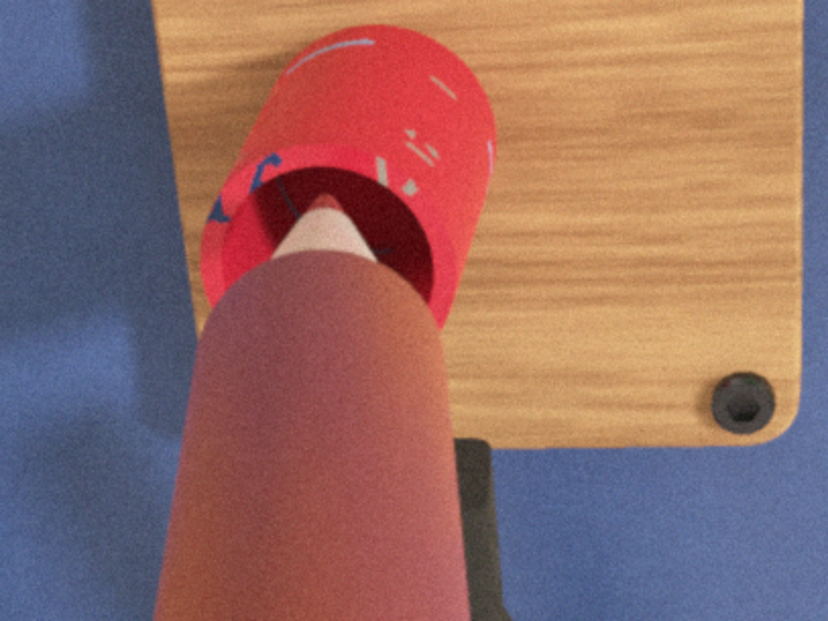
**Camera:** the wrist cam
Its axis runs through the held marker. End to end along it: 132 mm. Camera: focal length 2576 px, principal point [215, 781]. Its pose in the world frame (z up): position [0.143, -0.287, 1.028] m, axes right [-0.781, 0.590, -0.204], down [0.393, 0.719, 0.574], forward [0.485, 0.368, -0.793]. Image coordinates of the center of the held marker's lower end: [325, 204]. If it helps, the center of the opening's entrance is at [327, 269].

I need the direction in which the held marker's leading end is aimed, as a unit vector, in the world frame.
[0.20, 0.01, -0.98]
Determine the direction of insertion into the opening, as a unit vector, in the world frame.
[0.00, 0.00, -1.00]
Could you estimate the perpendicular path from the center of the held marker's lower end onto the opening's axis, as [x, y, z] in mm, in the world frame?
[4.0, 5.4, 0.0]
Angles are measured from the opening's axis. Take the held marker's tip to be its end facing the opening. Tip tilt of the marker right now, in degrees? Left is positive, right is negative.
+5.9°
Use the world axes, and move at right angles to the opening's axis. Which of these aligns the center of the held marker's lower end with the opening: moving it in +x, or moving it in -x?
+x
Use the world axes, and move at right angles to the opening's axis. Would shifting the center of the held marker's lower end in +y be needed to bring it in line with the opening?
yes
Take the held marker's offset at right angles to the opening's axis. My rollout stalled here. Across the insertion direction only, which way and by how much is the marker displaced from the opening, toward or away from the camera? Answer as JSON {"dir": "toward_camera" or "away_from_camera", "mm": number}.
{"dir": "toward_camera", "mm": 6.3}
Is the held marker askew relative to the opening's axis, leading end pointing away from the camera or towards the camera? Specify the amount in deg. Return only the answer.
away, 10.1°
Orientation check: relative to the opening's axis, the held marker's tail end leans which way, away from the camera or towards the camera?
towards
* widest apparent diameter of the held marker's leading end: 21 px
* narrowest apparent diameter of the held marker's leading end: 20 px
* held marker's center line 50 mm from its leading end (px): [318, 405]
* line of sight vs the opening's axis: 26.1°
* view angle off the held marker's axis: 15.8°
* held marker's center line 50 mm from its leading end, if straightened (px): [206, 483]
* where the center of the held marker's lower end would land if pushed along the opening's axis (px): [328, 197]
